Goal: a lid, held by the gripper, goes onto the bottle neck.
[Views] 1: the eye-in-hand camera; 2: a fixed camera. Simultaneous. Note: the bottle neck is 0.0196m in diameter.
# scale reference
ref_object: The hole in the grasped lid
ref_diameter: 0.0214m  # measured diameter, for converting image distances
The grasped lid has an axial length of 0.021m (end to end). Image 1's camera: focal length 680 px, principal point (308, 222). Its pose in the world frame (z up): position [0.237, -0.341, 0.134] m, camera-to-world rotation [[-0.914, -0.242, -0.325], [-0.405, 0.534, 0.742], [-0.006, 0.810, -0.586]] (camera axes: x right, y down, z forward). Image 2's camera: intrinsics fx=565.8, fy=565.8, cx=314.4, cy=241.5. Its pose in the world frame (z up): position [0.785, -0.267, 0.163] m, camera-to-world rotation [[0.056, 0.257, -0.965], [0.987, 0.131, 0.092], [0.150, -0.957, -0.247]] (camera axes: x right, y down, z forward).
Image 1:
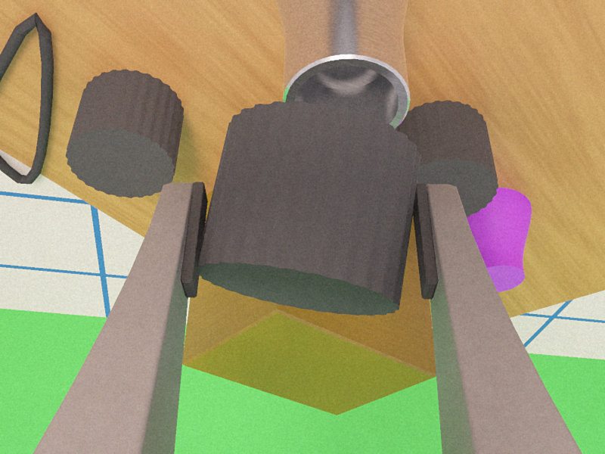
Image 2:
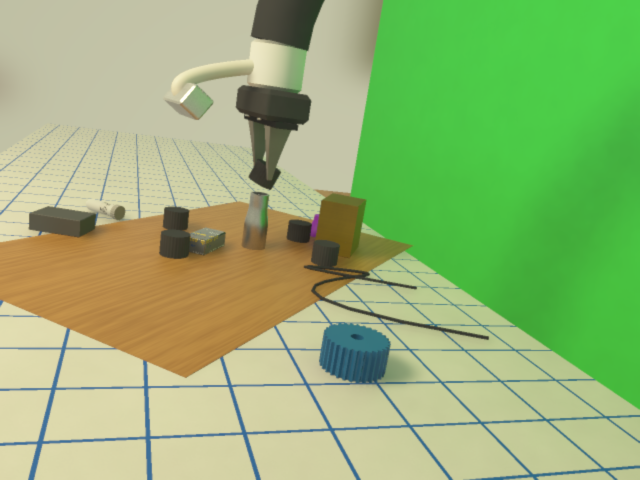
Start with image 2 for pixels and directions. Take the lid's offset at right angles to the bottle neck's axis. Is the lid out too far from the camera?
No

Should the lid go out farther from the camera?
Yes

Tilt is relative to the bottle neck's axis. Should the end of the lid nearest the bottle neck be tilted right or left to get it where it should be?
right

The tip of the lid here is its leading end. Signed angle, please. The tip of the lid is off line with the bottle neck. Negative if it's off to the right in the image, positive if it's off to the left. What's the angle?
22°

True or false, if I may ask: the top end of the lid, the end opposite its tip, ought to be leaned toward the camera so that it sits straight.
False

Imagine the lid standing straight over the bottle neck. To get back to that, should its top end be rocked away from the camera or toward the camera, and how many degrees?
Away from the camera, 2 degrees.

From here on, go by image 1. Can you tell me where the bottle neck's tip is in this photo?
(346, 106)

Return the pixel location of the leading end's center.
(323, 147)

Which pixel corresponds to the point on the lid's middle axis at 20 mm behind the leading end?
(297, 286)

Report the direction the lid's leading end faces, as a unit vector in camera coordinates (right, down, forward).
[0.18, -0.94, 0.28]

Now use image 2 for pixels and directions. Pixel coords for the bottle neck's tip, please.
(260, 193)

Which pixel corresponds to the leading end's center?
(259, 183)

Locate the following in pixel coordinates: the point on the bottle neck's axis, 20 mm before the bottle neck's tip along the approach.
(262, 174)

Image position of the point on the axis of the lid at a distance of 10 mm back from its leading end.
(264, 174)

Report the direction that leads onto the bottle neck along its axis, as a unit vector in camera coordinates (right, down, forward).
[-0.15, 0.96, 0.25]

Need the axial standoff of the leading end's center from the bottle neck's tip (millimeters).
11.5 mm

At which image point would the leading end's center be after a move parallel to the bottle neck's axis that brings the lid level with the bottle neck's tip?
(258, 194)

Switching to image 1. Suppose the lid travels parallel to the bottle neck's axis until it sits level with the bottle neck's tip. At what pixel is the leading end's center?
(323, 90)

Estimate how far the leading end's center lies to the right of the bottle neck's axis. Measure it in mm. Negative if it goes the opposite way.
-3.4
